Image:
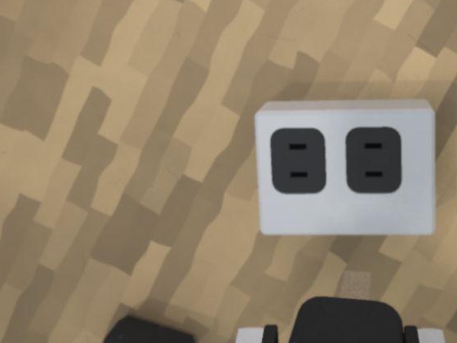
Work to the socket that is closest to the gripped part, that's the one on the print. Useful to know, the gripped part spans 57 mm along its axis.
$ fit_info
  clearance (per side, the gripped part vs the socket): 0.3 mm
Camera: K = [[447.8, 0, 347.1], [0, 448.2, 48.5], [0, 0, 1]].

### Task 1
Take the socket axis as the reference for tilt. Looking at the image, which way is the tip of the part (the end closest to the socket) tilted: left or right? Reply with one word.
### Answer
right
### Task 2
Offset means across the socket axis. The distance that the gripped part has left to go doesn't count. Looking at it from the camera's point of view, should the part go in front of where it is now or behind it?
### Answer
front
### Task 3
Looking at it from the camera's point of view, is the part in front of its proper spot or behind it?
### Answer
behind
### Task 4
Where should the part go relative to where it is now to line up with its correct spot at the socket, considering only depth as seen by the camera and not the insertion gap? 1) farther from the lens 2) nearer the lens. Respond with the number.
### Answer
2
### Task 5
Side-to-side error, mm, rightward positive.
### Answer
-5.2 mm
